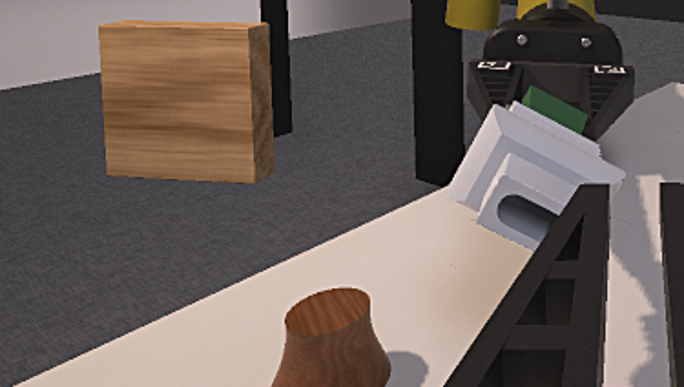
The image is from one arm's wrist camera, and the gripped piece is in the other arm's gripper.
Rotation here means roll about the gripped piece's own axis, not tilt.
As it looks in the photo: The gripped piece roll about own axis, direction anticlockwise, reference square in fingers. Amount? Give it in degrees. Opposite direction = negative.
-26
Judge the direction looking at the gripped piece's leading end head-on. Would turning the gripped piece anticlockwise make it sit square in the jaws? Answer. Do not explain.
Yes
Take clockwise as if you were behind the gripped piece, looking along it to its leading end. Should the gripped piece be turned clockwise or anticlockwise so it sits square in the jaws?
Clockwise
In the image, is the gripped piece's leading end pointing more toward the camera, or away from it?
Toward
